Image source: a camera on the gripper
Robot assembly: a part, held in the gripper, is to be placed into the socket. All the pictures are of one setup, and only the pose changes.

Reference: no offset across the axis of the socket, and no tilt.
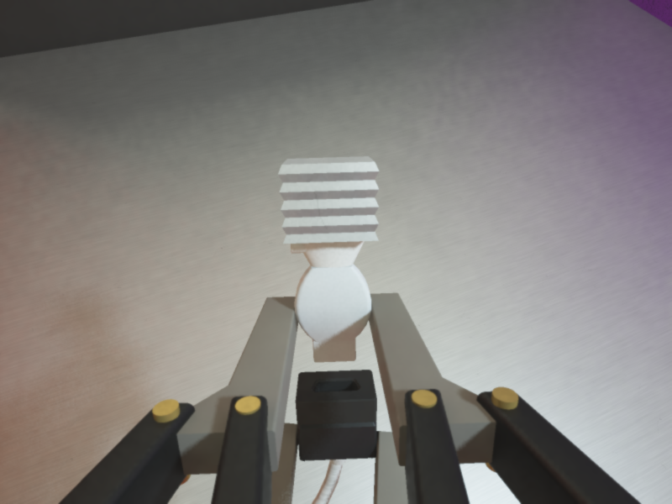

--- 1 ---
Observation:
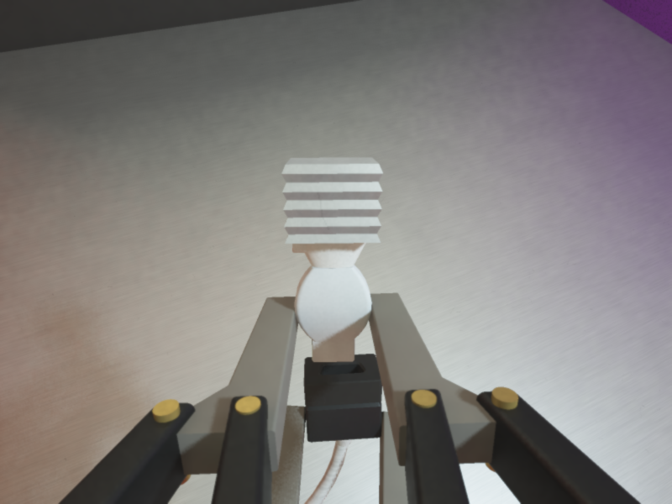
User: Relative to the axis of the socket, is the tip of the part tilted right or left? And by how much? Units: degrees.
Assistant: left, 1 degree
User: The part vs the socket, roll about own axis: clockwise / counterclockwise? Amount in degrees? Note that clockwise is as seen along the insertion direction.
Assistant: clockwise, 2 degrees
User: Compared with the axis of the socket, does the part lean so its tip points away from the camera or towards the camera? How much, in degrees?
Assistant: away, 1 degree
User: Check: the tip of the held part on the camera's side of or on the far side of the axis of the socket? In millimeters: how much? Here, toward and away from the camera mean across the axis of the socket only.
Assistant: camera's side, 6 mm
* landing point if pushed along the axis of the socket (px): (334, 378)

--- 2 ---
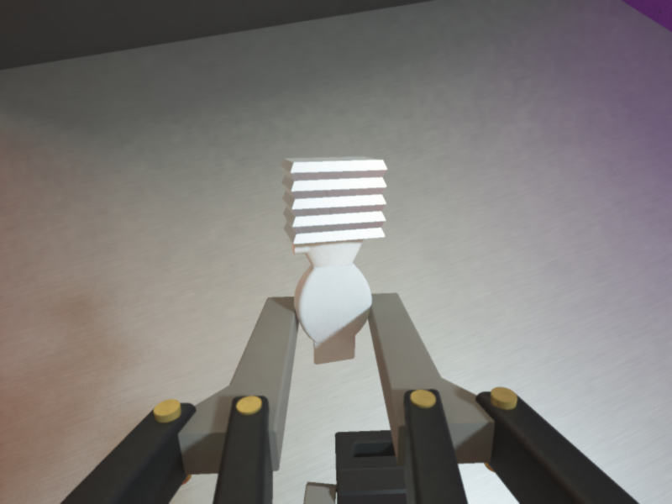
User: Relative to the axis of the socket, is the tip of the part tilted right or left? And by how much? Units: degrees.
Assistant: left, 1 degree
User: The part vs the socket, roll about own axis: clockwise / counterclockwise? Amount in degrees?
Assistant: counterclockwise, 14 degrees
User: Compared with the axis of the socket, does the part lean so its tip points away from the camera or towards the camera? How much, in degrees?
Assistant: towards, 1 degree
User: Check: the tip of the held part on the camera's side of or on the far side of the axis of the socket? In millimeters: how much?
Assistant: far side, 7 mm
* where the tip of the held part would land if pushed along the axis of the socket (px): (335, 431)

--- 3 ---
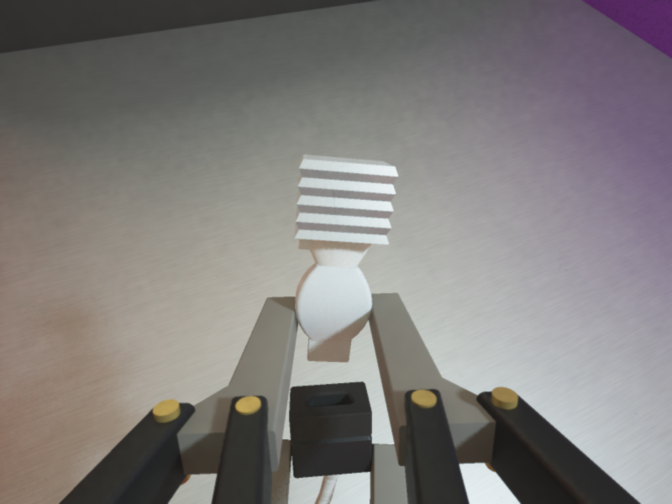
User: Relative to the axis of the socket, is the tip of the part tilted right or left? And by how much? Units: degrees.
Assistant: left, 7 degrees
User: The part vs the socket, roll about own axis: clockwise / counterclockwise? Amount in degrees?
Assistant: 0 degrees
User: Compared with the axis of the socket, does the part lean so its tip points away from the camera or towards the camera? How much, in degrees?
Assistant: 0 degrees
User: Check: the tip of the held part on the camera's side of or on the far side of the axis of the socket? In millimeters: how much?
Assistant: far side, 3 mm
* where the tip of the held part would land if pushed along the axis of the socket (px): (329, 392)

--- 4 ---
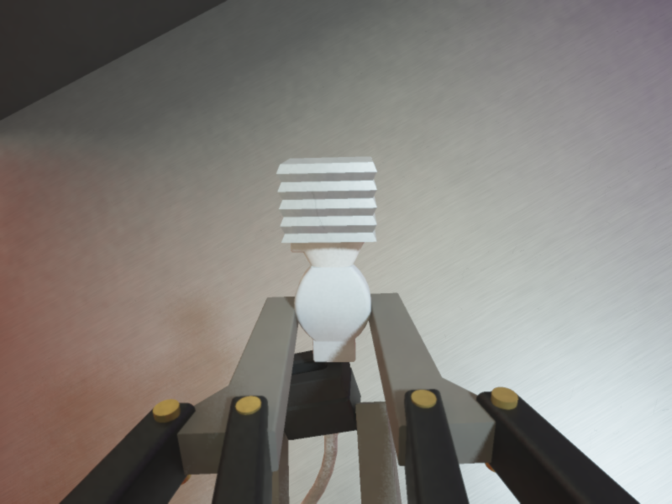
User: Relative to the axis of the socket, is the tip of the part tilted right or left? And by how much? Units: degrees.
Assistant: left, 15 degrees
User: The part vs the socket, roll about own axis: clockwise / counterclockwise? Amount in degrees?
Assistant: counterclockwise, 3 degrees
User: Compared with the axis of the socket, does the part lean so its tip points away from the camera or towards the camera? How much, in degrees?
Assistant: towards, 1 degree
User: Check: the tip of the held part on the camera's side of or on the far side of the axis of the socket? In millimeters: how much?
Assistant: camera's side, 5 mm
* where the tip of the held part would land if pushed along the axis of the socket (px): (336, 362)
